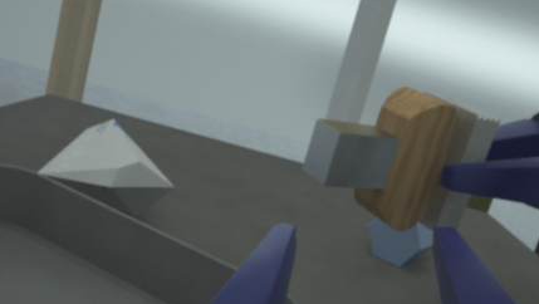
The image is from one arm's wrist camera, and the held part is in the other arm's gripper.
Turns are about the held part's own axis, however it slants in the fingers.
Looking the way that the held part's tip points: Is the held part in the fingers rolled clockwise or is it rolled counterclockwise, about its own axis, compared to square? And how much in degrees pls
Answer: counterclockwise, 7.3°

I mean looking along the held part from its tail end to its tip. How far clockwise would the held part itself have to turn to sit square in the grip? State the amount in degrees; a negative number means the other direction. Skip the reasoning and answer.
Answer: 7.3

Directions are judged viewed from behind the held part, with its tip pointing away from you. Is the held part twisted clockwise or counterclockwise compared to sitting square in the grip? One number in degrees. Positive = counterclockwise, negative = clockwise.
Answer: 7.3

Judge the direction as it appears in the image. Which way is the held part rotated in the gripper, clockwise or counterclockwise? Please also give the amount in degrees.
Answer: clockwise, 7.3°
